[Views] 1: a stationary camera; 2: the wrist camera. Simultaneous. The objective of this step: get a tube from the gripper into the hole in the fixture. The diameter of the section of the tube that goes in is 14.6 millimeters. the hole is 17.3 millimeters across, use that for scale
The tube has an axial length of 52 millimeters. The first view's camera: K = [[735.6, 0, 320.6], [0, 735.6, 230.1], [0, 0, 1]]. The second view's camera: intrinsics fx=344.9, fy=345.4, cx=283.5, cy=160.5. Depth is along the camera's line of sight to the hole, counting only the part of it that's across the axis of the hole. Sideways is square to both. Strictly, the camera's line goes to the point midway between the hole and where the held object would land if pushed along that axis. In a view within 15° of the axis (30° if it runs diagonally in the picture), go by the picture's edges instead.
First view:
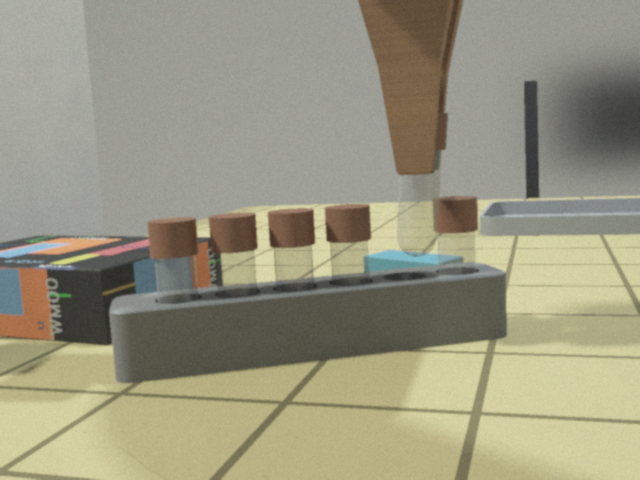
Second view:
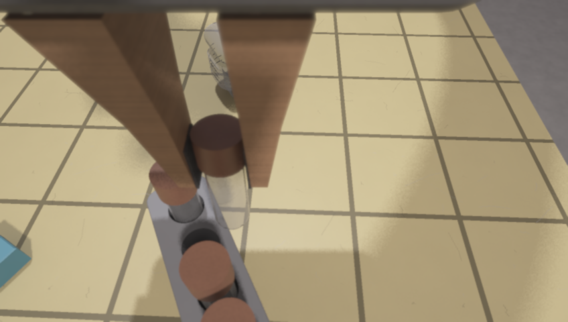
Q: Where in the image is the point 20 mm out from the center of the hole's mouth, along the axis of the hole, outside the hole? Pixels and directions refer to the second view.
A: x=191, y=225
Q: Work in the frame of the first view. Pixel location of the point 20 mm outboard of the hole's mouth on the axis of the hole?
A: x=402, y=225
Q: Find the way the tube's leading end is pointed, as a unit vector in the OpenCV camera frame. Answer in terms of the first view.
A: [-0.03, 0.99, 0.16]
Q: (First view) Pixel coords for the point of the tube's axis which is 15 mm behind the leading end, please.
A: x=417, y=215
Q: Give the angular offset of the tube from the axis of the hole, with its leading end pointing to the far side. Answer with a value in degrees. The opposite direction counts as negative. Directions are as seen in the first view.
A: 1.2
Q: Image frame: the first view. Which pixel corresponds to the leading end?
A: x=415, y=255
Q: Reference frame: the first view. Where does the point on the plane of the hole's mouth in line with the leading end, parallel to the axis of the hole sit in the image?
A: x=416, y=284
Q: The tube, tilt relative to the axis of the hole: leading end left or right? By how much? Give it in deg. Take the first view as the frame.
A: Left, 5.3°
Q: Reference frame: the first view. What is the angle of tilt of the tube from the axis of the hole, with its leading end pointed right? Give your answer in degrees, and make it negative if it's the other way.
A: -5.3
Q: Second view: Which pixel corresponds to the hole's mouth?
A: x=200, y=245
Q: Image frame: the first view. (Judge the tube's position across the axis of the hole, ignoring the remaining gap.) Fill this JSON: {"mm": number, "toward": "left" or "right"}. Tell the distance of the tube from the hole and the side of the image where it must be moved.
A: {"mm": 4.3, "toward": "left"}
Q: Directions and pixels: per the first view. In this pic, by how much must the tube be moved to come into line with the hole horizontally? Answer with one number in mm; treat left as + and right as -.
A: +4.3 mm
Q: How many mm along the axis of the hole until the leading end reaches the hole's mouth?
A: 10.7 mm
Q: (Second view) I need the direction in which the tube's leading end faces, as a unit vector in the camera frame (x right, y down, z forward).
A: [-0.01, 0.68, 0.73]
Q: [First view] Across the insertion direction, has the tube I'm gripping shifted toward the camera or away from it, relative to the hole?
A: It has shifted toward the camera.
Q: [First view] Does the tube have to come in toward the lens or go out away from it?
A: out
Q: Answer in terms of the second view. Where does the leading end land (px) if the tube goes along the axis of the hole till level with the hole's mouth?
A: x=236, y=232
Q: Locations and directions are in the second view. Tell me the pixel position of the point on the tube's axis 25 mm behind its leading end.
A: x=227, y=184
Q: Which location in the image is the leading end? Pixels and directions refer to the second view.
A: x=233, y=221
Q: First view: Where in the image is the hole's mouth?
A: x=404, y=276
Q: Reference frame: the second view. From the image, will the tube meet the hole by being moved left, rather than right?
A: Yes
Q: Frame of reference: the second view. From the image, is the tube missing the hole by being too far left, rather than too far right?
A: No
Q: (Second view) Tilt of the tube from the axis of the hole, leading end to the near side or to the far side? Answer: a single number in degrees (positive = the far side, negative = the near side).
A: -4.8
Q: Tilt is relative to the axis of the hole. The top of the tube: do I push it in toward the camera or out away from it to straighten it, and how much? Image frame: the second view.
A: In toward the camera, 4.8 degrees
